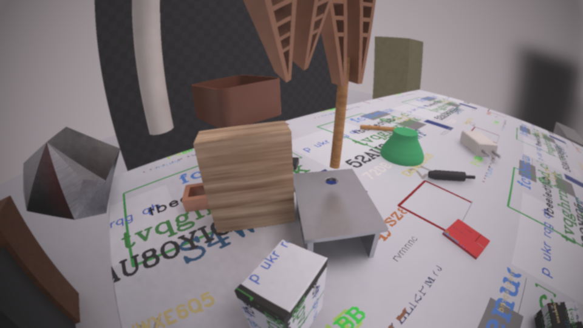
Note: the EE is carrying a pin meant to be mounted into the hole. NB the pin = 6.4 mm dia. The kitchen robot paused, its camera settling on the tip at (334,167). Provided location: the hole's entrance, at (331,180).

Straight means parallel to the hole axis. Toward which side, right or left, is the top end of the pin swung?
right

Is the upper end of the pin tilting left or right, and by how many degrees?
Right, 4 degrees

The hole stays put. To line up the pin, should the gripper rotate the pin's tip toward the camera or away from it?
Rotate the tip 9° away from the camera.

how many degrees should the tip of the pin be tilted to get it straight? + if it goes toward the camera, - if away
-9°

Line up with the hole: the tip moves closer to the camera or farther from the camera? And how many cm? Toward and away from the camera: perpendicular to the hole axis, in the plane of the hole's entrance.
0.25 cm farther

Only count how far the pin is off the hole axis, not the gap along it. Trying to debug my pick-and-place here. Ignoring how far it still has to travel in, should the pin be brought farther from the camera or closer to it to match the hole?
Farther
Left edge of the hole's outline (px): (325,180)
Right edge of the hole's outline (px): (337,181)
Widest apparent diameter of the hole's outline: 13 px
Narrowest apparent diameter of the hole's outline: 7 px
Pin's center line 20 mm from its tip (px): (338,136)
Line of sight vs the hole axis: 58 deg
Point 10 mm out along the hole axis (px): (332,167)
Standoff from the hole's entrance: 1.19 cm
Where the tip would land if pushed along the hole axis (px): (333,182)
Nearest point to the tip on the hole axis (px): (332,165)
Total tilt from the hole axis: 10 deg
